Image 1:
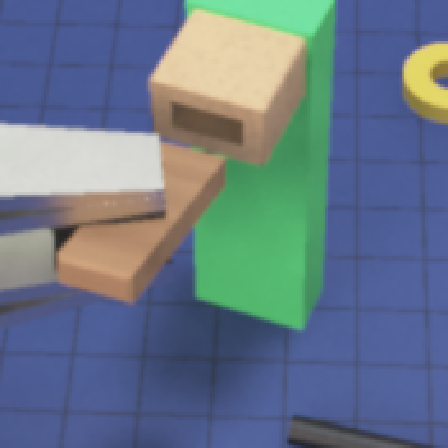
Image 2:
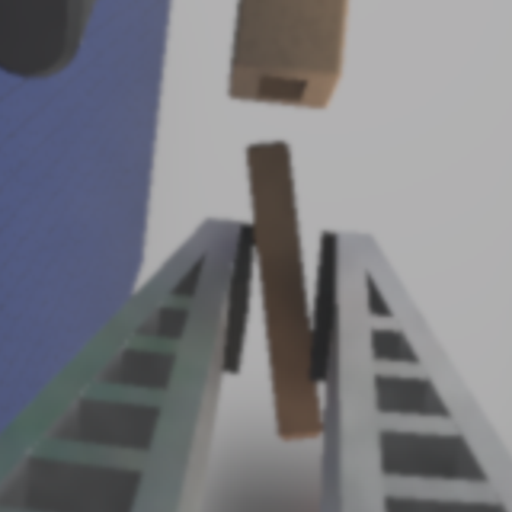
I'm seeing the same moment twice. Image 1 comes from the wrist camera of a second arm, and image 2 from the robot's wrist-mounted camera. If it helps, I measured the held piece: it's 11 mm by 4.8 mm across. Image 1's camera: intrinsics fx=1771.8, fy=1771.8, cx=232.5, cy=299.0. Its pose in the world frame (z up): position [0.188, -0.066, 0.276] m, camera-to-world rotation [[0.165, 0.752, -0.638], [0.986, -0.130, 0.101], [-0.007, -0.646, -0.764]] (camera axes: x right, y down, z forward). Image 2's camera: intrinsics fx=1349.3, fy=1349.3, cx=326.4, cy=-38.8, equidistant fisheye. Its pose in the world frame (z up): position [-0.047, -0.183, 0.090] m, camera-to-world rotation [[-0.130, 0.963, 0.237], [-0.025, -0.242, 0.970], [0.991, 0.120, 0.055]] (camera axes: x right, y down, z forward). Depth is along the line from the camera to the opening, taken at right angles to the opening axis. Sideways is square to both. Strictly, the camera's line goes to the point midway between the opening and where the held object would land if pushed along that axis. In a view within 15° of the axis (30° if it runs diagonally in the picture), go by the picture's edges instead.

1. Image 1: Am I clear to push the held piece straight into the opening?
Not yet. Swing the held piece's back end 5° right and 11° away from the camera, pivoting on its tip. Roll it 3° clockwise, as seen from its back end. Shift the held piece 0.9 mm left and 0.5 mm toward the camera. Then slide it straight in.
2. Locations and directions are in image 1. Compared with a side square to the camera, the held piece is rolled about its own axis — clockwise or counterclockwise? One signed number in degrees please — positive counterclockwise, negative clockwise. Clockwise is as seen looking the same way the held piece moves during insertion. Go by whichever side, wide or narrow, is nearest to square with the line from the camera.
31
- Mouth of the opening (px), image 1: [206, 123]
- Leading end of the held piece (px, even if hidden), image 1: [192, 160]
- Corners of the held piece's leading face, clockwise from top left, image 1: [161, 142], [223, 158], [222, 178], [161, 162]
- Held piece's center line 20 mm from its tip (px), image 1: [132, 233]
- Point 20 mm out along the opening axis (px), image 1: [151, 217]
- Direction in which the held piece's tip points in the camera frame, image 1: [0.39, -0.55, 0.74]
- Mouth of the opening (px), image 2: [281, 88]
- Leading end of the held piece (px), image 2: [267, 150]
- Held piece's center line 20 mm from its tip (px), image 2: [287, 329]
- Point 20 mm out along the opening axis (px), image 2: [262, 266]
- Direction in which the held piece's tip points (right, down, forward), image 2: [-0.12, -0.94, 0.31]
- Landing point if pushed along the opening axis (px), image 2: [273, 89]
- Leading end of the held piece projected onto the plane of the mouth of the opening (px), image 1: [211, 129]
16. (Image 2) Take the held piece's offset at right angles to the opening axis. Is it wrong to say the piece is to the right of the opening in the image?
Yes
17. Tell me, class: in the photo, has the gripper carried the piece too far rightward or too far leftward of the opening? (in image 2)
It has carried it too far leftward.
